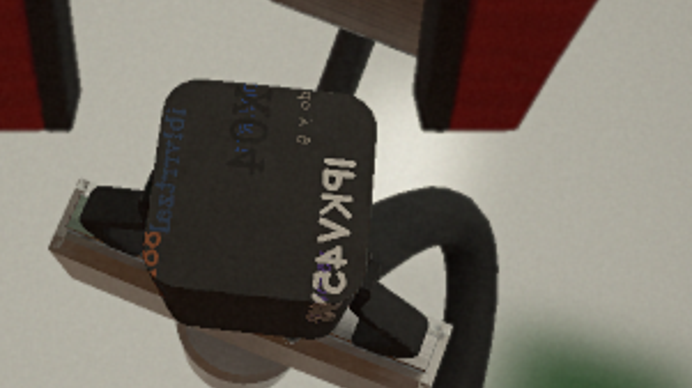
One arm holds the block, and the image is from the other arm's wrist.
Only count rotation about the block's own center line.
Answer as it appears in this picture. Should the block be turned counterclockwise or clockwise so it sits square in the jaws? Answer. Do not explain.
Clockwise
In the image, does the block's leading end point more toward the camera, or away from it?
Toward
